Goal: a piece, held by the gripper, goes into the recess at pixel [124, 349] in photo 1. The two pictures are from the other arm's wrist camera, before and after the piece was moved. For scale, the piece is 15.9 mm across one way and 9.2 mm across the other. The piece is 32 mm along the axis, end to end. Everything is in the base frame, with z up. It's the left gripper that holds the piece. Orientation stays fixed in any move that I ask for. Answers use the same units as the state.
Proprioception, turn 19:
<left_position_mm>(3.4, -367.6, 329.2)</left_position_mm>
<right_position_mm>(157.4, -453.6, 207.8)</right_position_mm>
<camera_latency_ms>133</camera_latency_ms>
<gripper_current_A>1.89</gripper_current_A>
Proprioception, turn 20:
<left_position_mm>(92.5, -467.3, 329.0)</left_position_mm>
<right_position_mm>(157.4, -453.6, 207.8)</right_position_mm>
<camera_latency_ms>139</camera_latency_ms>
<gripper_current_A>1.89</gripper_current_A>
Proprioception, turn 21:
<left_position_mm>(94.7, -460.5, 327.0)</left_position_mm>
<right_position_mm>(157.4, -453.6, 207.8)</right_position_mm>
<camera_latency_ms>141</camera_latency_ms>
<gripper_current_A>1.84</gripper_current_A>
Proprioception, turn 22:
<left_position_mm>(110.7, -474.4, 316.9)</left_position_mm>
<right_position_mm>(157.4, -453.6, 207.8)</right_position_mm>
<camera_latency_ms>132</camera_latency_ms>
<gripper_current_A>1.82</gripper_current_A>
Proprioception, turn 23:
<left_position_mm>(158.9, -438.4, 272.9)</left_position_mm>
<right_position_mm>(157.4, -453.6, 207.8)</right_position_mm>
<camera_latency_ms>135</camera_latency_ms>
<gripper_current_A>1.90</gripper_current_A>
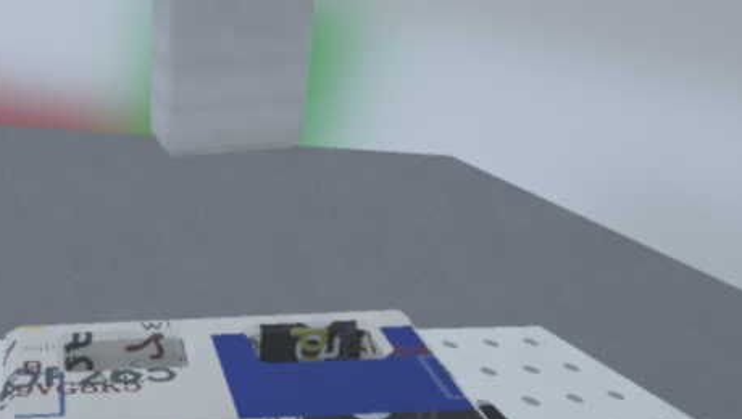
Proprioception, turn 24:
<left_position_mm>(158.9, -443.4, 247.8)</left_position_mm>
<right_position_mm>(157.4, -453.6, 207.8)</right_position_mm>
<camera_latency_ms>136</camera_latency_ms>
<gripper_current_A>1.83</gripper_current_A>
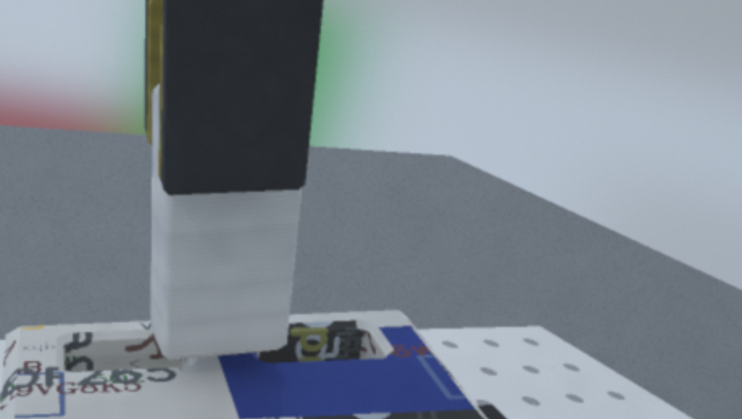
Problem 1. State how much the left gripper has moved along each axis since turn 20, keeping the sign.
(66.4, 23.9, -81.2)

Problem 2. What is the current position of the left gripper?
(158.9, -443.4, 247.8)

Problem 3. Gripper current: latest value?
1.83 A
